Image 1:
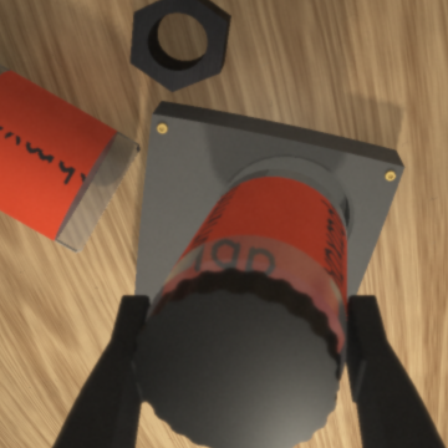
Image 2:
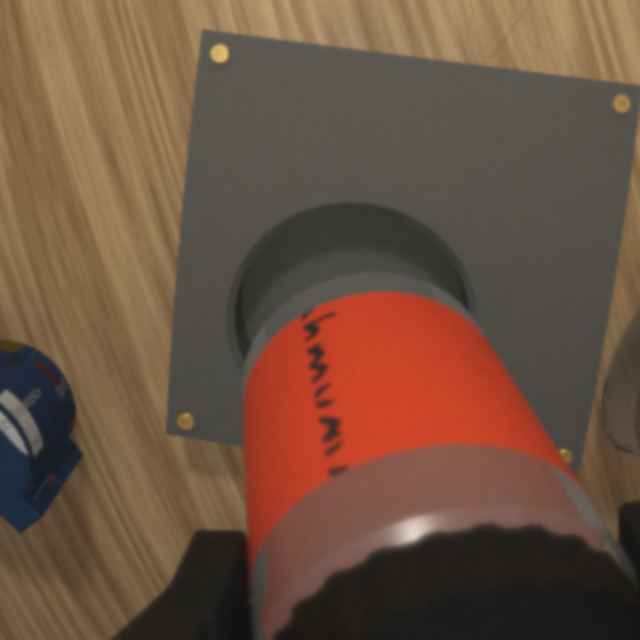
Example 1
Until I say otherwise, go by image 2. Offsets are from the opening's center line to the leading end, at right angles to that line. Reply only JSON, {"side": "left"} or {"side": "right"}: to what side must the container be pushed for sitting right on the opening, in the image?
{"side": "left"}
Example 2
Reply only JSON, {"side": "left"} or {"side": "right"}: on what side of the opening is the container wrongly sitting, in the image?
{"side": "right"}
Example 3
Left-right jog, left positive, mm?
3.4 mm
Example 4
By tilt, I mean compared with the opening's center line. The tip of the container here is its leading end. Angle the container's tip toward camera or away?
away
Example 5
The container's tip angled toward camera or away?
toward
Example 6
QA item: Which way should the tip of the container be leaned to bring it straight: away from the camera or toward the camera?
The tip should be leaned 8° away from the camera.
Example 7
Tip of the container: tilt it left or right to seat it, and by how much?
Right by 7°
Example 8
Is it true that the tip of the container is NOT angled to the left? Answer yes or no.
no
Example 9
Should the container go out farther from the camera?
No
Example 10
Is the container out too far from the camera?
Yes
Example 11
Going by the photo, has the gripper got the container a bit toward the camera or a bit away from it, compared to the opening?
A bit away from the camera, 6.2 mm.
